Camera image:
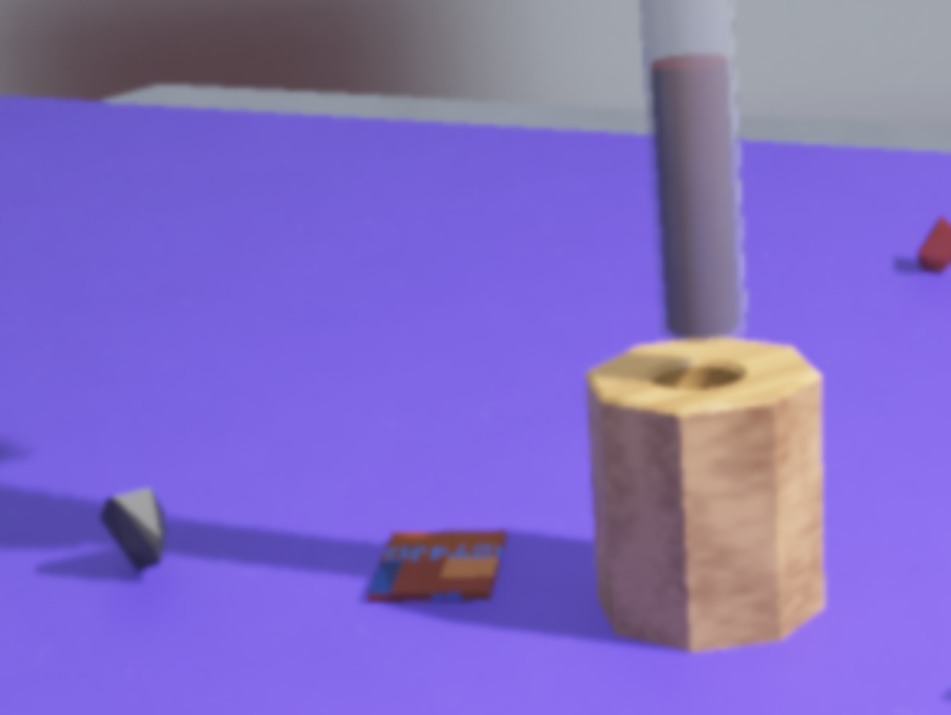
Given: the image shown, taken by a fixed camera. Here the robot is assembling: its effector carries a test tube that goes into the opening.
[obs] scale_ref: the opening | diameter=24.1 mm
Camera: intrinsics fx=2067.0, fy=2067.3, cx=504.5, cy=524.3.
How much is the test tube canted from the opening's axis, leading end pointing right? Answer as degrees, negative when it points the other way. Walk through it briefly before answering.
Leading end at [703, 331]
50 mm back along its center line: [693, 145]
If it were straight, that would be at [696, 145]
The difference has a component of 2.9 px left
At about 3.91 px/mm, that's 2.9 / 3.91 = 0.7 mm
Its tail end leans asin(0.7 / 50) = 1° that way, so its leading end points right
=> +1
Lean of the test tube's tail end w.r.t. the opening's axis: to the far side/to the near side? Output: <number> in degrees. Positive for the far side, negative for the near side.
-1
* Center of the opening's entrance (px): [696, 374]
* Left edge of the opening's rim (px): [651, 376]
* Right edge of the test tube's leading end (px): [742, 329]
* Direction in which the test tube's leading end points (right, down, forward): [0.09, 0.92, 0.39]
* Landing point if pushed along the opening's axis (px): [704, 371]
